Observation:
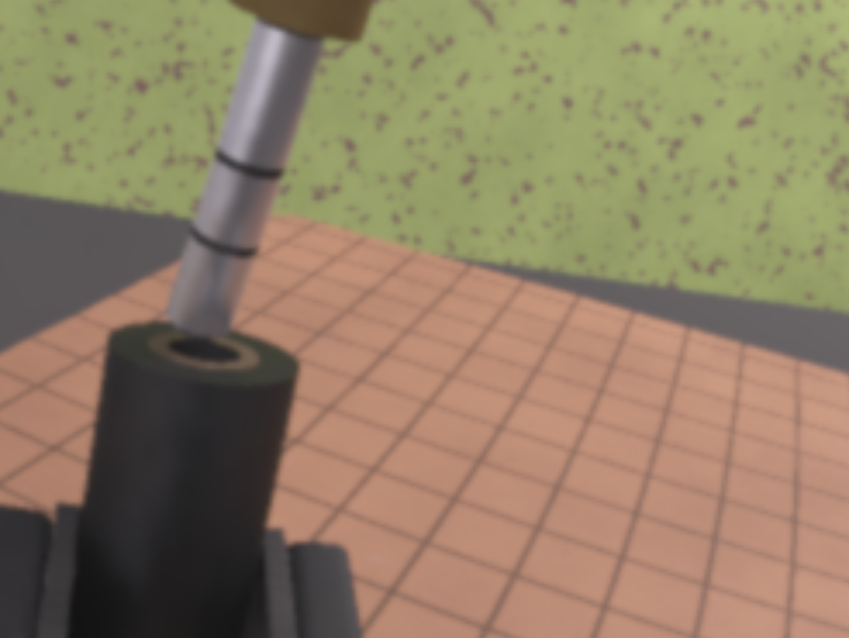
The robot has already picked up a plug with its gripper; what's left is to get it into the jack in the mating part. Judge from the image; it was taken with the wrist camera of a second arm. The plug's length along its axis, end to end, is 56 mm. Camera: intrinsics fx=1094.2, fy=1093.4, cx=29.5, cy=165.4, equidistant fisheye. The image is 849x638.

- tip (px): (195, 328)
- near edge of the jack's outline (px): (202, 362)
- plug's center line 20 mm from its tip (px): (260, 128)
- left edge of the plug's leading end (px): (172, 321)
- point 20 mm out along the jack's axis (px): (238, 132)
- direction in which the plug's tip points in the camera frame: [-0.23, 0.91, 0.33]
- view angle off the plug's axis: 65°
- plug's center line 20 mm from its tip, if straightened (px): (228, 114)
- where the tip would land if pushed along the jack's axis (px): (193, 340)

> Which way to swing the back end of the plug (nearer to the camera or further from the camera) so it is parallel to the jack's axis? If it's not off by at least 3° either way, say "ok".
further

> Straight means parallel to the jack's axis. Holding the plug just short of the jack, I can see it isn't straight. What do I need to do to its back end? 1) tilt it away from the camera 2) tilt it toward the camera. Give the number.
1

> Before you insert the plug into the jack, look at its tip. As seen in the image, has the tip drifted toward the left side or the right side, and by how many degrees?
The left side, 9 degrees

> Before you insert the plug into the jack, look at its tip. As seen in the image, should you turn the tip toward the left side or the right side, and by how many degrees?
The right side, 9 degrees

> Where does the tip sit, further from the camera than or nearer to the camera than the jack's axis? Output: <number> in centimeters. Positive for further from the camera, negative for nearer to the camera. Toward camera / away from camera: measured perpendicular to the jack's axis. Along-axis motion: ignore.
+0.27

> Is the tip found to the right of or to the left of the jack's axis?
left

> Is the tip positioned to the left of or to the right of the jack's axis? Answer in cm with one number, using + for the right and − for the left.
-0.11
